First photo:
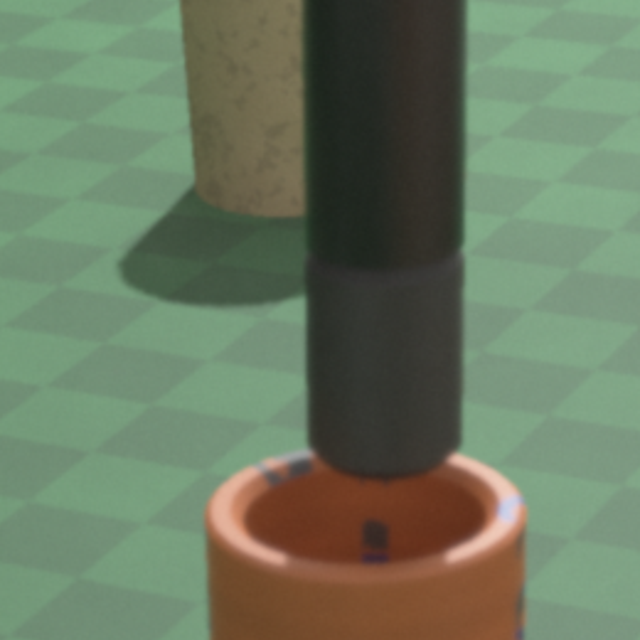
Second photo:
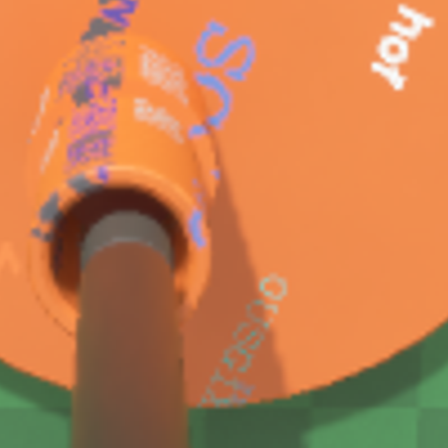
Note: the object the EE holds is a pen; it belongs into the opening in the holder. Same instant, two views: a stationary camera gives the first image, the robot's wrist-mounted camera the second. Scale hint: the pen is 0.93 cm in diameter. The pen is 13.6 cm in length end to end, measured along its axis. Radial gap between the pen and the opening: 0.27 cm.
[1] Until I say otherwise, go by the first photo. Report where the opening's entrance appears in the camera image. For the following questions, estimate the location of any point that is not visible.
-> [364, 506]
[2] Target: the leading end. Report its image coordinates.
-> [384, 455]
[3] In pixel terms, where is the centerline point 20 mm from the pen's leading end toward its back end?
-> [384, 136]
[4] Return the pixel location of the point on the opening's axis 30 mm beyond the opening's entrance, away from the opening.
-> [358, 20]
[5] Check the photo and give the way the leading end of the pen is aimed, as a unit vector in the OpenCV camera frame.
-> [0.06, 0.89, 0.46]
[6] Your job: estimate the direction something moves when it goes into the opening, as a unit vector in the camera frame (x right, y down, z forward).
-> [0.07, 0.88, 0.46]
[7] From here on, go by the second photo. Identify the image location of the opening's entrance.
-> [119, 259]
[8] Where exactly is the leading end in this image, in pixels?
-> [126, 255]
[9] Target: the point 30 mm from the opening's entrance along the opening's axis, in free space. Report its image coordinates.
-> [117, 340]
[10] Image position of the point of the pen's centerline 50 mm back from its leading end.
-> [129, 402]
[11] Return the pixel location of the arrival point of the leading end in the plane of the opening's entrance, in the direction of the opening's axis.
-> [126, 248]
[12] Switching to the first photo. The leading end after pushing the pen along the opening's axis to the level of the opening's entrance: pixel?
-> [384, 500]
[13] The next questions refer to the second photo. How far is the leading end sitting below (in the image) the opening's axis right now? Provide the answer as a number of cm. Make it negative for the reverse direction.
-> -0.12
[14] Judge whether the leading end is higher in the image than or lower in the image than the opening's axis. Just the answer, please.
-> higher
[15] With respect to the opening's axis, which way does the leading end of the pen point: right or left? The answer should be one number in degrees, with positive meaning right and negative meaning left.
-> 0
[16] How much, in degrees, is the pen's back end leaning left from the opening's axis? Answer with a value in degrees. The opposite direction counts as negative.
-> 0
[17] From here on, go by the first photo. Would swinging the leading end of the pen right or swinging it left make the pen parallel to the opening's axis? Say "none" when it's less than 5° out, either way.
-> none
